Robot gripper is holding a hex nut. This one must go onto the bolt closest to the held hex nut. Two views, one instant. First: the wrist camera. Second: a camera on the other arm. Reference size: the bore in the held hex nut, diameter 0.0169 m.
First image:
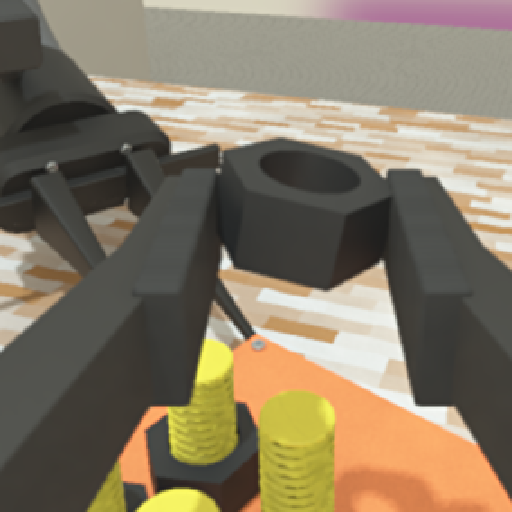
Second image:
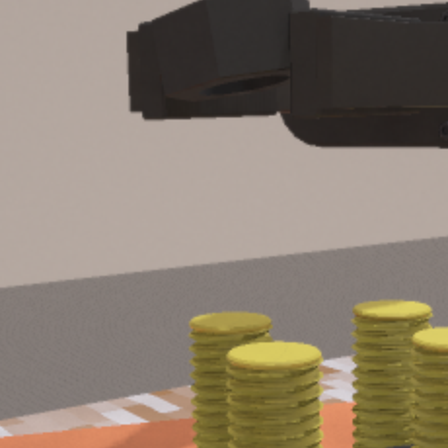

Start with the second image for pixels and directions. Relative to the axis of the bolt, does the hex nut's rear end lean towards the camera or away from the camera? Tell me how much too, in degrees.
Away, 6°
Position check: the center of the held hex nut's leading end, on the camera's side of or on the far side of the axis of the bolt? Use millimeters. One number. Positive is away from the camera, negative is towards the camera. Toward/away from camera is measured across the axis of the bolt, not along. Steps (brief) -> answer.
The second image: leading end at [244, 85], bolt at [230, 319]
The first image: leading end at [294, 243], bolt at [296, 414]
Let g be the gap along the axis, d the offset away from the second image's camera, and s the offset to the right in the second image
s ≈ 3.7 mm
In the second image it looks 42.3 mm out along the axis: 0.98 g + 0.19 d = 42.3
In the first image it looks 27.1 mm out along the axis: 0.74 g - 0.54 d - 0.4 s = 27.1
Solving: g = 42.2 mm, d = 4.9 mm
=> 4.9
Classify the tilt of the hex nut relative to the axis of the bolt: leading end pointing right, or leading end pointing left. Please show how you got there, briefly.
Leading end at [244, 85]
10 mm back along its center line: [234, 29]
If it were straight, that would be at [243, 28]
The difference has a component of 8.2 px left
At about 5.54 px/mm, that's 8.2 / 5.54 = 1.5 mm
Its rear end leans asin(1.5 / 10) = 9° that way, so its leading end points right
=> Right
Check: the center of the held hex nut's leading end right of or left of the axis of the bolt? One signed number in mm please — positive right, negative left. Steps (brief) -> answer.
Leading end at [244, 85], bolt at [230, 319]
Gap along the axis ≈ 42.2 mm
Pushed straight on, it lands at [250, 314]
Its miss has a component of 19.8 px right
Scale that way ≈ 5.31 px/mm
Offset = 19.8 / 5.31 = 3.7 mm
=> 3.7
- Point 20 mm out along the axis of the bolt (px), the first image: [296, 331]
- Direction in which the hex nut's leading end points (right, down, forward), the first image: [-0.18, 0.91, 0.36]
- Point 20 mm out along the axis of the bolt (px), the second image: [227, 211]
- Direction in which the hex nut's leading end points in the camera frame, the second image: [0.17, 0.98, 0.11]
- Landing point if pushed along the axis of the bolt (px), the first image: [295, 436]
